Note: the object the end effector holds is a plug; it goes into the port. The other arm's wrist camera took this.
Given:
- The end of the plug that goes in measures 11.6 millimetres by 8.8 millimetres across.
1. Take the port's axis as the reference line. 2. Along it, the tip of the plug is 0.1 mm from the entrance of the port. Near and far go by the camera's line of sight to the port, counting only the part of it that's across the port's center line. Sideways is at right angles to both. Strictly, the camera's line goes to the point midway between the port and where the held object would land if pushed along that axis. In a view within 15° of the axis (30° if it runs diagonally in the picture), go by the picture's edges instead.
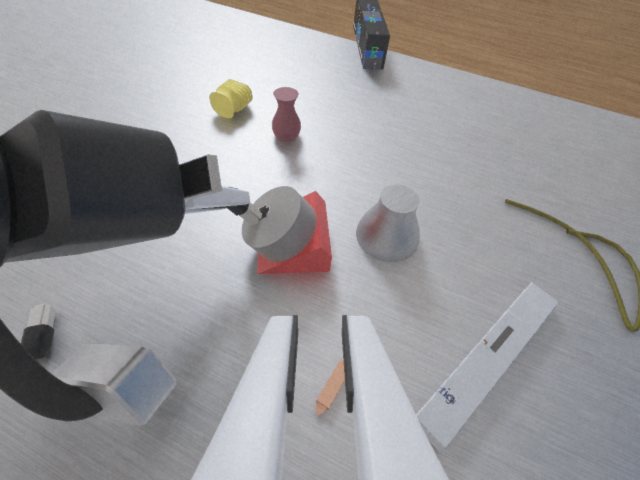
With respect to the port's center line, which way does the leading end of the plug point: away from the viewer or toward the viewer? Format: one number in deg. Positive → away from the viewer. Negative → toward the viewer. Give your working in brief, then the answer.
If it were straight, the plug would be seen about 55° from end-on
It's seen about 55° from end-on
Its back end leans 55 - 55 = 0°
Final answer: 0
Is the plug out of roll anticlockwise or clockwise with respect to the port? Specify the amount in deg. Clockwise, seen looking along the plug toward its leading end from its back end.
9° clockwise
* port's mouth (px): (262, 212)
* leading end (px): (255, 218)
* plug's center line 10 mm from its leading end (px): (247, 210)
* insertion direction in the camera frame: [0.51, 0.49, 0.70]
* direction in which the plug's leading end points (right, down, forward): [0.51, 0.49, 0.70]
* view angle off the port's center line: 54°
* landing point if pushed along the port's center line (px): (256, 218)
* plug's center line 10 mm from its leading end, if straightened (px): (247, 210)
